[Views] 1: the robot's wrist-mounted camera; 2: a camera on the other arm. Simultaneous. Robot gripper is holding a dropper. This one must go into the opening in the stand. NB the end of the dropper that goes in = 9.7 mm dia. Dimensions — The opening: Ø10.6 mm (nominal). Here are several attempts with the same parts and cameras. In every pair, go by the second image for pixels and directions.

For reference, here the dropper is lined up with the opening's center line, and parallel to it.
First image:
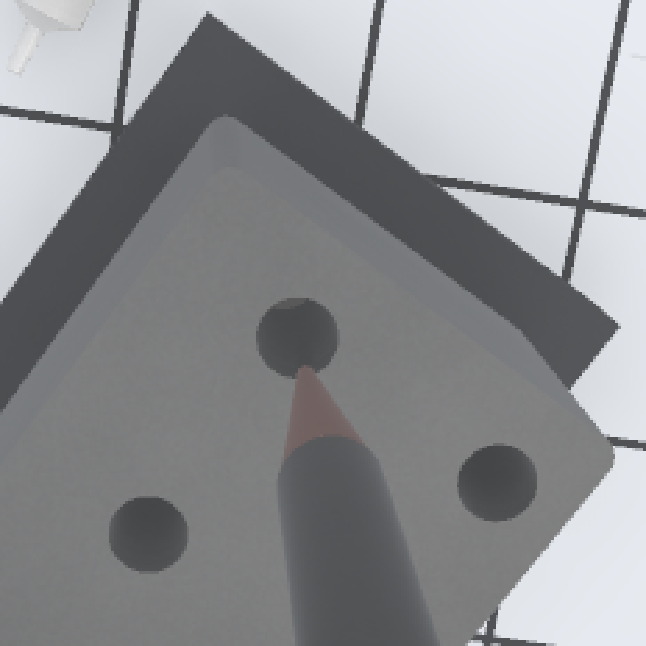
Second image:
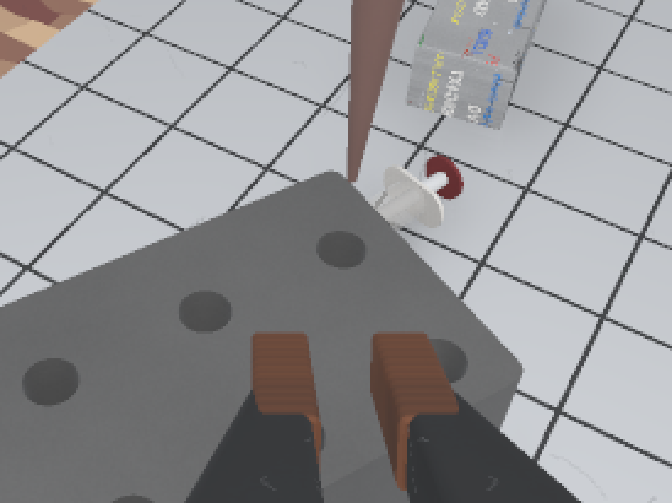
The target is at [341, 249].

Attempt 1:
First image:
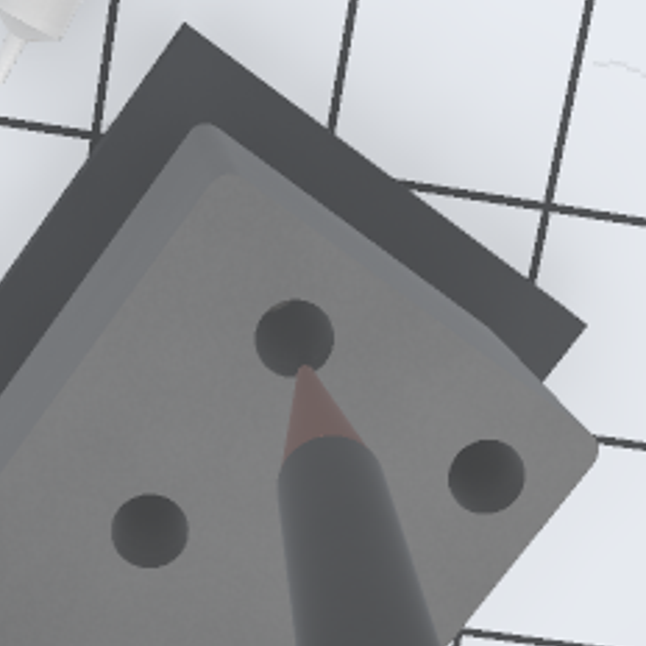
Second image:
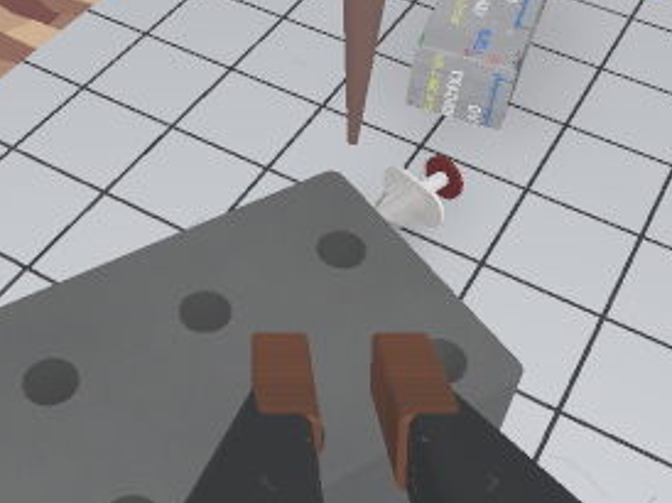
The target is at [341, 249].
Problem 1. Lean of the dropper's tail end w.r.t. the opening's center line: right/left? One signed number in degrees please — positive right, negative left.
-2.6

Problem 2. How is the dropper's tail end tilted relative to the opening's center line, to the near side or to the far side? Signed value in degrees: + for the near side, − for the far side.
-0.5

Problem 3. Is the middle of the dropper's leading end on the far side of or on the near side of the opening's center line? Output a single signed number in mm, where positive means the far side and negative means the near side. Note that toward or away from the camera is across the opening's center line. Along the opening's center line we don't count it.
2

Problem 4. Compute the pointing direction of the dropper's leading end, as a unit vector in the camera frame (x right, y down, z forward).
[0.02, 0.69, 0.73]

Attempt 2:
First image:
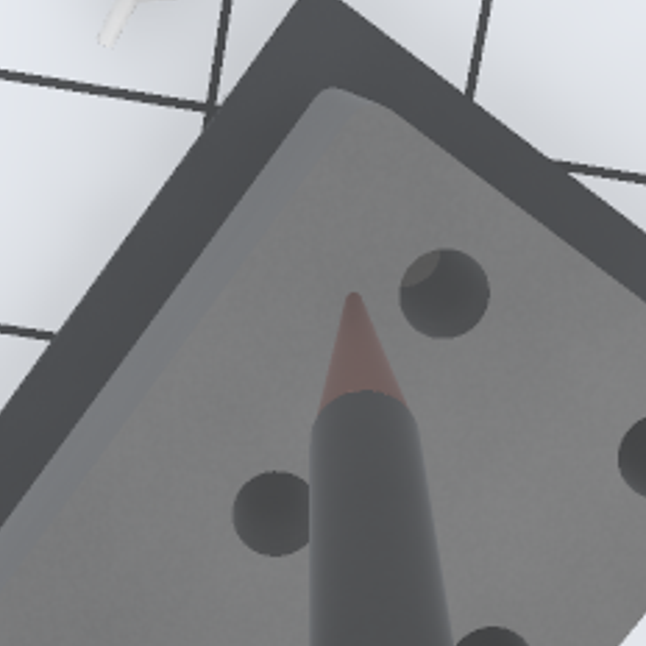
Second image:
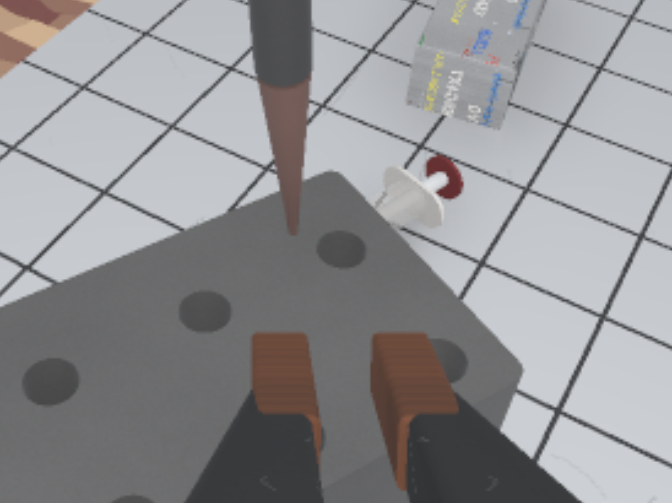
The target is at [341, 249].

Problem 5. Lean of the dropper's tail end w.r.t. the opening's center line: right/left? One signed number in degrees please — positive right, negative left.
-4.8

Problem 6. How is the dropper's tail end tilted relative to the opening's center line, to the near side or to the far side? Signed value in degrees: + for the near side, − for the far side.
6.9

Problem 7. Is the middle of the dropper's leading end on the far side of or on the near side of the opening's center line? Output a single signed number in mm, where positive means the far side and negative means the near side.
2

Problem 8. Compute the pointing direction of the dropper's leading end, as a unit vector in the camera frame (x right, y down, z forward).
[0.07, 0.59, 0.80]

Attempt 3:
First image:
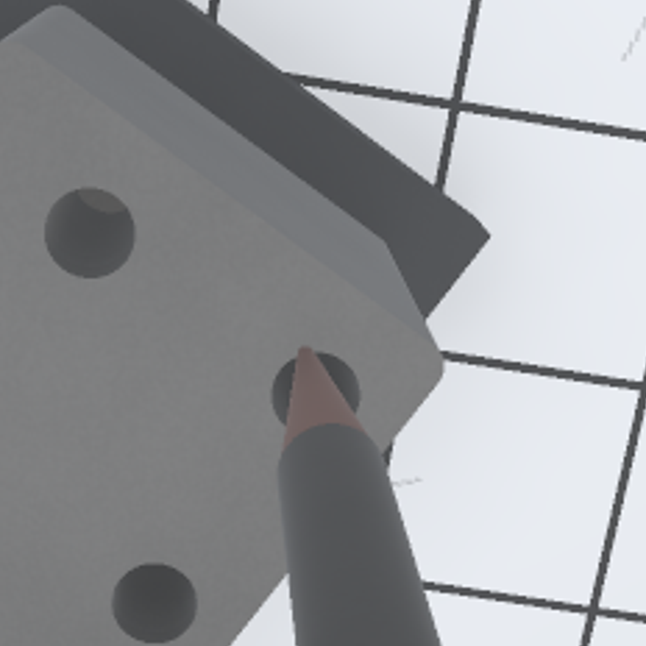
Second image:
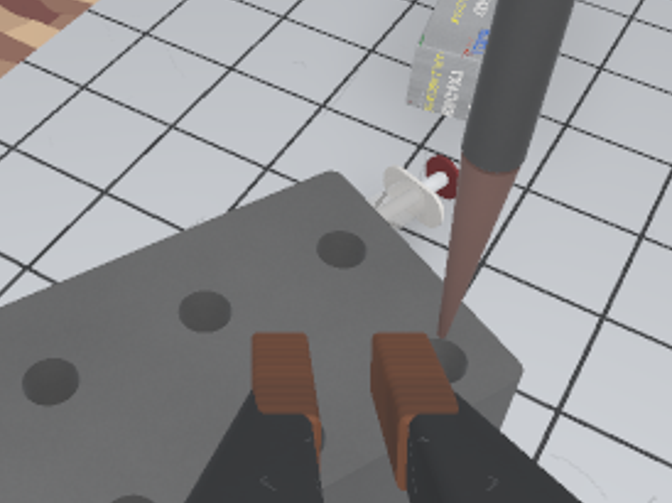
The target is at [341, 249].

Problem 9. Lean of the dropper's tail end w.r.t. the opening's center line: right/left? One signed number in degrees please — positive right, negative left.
0.0

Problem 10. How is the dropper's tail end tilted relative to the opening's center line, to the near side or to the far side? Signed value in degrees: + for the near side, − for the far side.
0.0

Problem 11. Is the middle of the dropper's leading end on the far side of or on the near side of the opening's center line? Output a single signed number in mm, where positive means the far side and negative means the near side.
-18

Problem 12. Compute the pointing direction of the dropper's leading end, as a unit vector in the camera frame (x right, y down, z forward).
[-0.03, 0.68, 0.74]

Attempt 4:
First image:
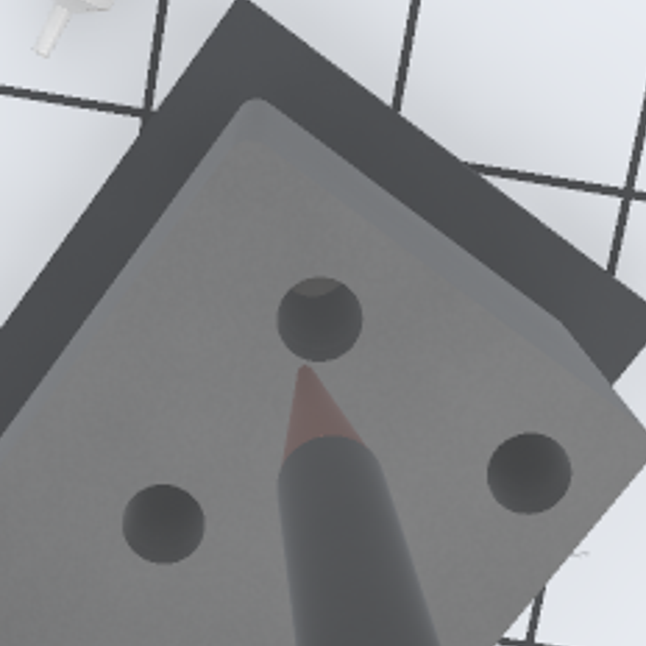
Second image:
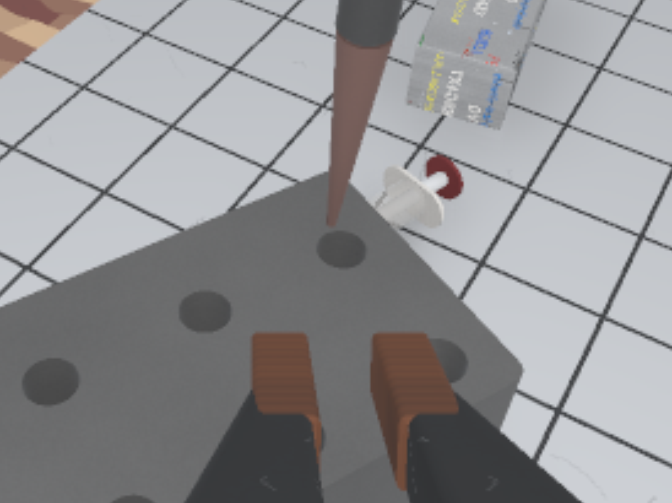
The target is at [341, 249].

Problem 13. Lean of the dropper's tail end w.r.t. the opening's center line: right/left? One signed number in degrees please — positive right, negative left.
1.8

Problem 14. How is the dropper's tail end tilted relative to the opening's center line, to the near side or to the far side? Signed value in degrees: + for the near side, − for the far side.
1.1

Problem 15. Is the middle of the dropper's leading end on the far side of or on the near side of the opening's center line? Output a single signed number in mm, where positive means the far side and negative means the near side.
-4

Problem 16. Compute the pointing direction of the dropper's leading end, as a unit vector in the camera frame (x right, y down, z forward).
[-0.06, 0.66, 0.75]
